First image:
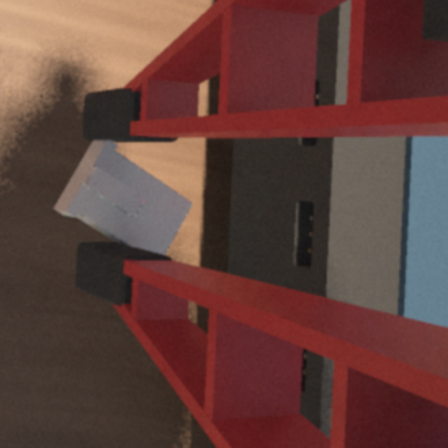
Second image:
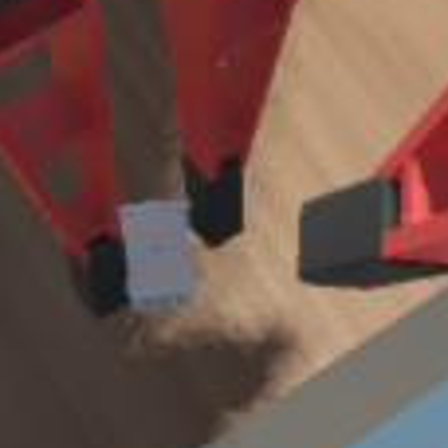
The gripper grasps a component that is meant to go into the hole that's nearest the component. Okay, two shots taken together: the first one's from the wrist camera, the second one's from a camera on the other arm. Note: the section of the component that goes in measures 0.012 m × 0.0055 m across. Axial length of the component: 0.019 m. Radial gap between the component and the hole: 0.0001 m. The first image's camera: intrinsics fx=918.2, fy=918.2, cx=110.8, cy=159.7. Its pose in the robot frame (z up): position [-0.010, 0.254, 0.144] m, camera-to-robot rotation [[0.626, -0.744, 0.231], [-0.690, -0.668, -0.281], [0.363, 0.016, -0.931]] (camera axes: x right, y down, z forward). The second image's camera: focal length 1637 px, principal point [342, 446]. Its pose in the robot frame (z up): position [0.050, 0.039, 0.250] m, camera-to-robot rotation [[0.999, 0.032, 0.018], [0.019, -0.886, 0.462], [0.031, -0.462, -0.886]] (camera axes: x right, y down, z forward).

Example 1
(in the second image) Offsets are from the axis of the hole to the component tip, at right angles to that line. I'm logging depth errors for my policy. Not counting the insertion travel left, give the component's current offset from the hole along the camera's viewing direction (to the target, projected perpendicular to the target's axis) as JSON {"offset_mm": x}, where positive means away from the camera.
{"offset_mm": -4}
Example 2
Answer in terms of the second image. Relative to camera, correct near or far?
Far
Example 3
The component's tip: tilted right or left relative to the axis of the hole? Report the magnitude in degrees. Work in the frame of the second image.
Left, 28 deg
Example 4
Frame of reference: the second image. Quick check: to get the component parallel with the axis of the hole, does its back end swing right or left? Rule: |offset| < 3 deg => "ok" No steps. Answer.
Left
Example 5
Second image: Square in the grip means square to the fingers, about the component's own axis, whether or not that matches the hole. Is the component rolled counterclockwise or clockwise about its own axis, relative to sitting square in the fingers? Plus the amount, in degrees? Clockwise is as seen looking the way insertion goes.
0 deg
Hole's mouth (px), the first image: [303, 234]
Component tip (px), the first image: [169, 232]
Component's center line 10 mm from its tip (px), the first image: [124, 202]
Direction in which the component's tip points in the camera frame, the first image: [0.78, 0.52, 0.34]
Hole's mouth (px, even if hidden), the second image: [262, 430]
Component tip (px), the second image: [164, 301]
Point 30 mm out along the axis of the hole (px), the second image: [162, 312]
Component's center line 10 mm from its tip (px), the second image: [157, 253]
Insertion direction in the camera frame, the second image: [0.62, 0.71, -0.35]
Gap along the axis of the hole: 29 mm
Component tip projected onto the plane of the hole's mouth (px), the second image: [263, 417]
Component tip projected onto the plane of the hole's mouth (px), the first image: [317, 235]
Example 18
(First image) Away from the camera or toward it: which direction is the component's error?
Toward the camera.
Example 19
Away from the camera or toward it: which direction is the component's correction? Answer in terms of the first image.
Away from the camera.
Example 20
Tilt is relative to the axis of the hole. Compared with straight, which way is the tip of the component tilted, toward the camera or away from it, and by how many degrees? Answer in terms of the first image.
Away from the camera, 4°
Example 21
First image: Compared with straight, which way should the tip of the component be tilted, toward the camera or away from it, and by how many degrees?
Toward the camera, 4°
